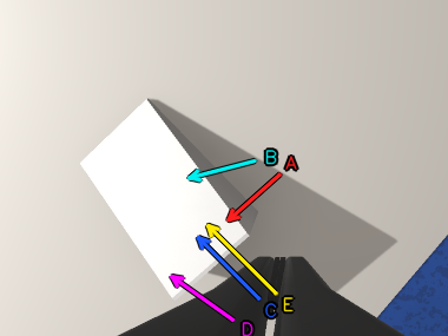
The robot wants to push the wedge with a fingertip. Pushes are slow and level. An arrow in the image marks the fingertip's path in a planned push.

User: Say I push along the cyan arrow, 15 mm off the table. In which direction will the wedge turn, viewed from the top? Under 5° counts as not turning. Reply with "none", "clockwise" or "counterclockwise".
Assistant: counterclockwise
